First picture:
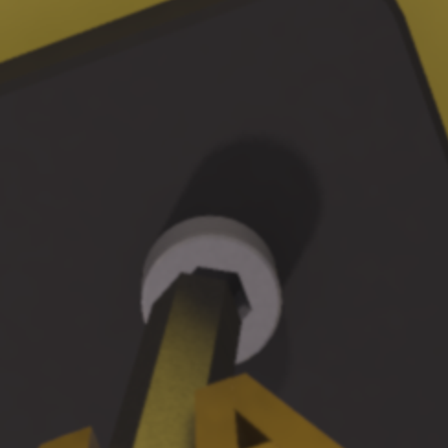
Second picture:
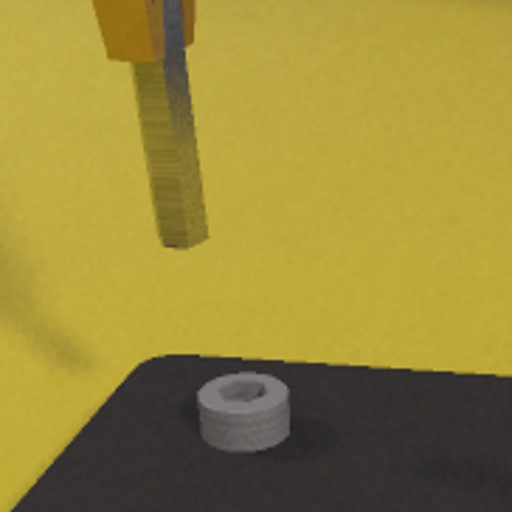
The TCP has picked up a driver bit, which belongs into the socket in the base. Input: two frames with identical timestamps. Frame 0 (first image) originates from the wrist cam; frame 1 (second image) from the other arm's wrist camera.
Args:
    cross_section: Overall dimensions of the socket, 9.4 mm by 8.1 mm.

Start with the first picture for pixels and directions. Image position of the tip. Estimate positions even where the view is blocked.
(197, 311)

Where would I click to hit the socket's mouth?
(211, 303)

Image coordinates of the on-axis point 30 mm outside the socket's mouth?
(220, 404)

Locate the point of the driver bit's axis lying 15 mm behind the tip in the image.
(183, 372)

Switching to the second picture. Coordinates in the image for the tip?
(183, 239)

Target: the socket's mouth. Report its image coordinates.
(243, 391)

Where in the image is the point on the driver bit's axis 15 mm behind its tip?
(170, 150)

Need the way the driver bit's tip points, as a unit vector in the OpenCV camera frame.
[0.02, 0.79, 0.62]

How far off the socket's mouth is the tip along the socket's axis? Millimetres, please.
26.6 mm

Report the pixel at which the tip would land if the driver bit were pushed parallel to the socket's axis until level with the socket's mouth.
(198, 385)

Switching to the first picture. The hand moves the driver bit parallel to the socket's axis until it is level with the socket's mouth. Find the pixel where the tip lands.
(192, 233)

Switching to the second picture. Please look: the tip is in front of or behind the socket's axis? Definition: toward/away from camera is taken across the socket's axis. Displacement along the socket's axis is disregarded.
Behind

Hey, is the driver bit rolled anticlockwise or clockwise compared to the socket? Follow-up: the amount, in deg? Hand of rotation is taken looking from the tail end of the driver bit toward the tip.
0 deg

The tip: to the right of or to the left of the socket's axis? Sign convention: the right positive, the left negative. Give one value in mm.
-7.7

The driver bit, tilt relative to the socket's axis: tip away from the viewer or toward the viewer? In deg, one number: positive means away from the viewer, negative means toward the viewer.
6

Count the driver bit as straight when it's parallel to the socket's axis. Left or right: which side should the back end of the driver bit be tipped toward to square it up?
Right

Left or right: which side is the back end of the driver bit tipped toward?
Left
